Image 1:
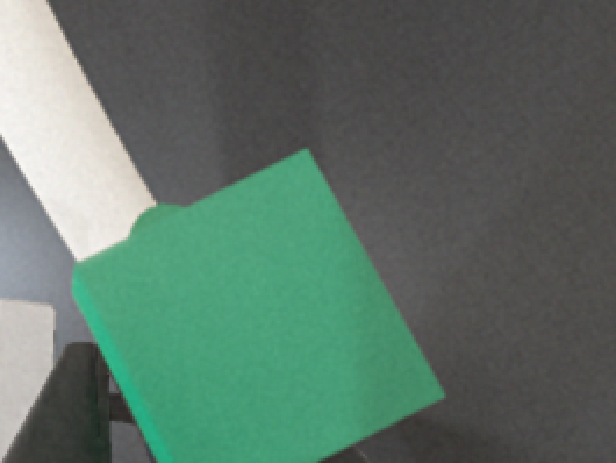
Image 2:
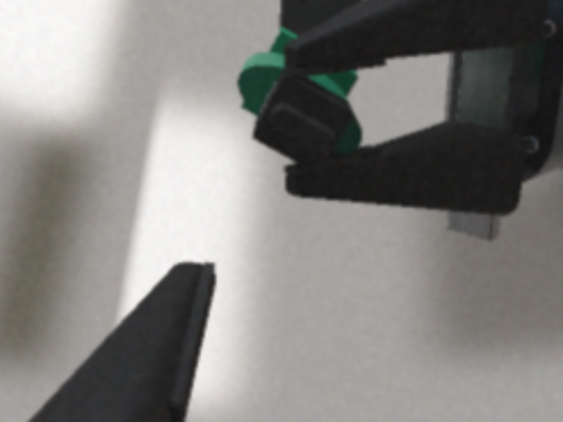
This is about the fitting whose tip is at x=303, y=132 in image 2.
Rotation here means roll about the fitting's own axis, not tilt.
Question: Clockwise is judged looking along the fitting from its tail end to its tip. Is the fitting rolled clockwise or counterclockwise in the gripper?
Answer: counterclockwise
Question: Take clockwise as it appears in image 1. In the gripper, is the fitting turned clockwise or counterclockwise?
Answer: counterclockwise
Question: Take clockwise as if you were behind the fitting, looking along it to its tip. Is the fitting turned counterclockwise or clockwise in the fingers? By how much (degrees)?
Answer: counterclockwise, 29°
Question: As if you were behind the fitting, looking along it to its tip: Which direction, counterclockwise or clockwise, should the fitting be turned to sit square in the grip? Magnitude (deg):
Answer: clockwise, 29°
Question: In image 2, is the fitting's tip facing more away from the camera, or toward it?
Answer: toward
